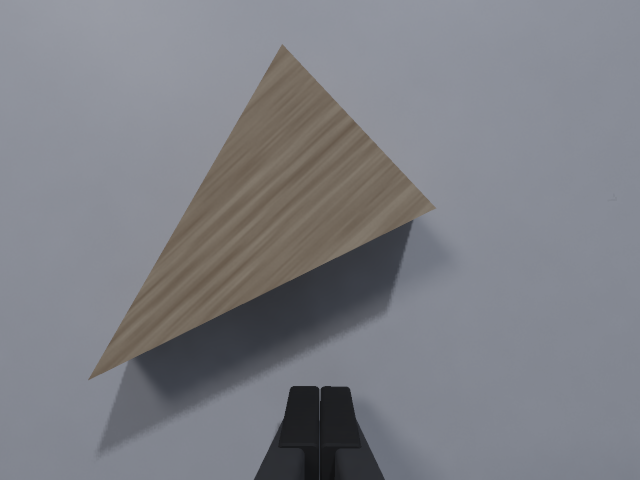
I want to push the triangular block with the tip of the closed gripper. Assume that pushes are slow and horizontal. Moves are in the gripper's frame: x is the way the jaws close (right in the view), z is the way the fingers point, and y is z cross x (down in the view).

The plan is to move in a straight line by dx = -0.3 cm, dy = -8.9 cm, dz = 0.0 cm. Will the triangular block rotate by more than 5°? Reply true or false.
true

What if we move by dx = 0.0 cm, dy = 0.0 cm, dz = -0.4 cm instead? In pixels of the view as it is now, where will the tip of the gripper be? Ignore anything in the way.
(319, 427)

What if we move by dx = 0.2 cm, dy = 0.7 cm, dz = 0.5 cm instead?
(324, 434)

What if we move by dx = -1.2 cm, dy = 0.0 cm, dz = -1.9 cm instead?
(280, 453)

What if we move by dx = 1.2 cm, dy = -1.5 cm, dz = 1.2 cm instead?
(352, 368)

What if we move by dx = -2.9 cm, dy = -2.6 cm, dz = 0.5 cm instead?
(240, 344)
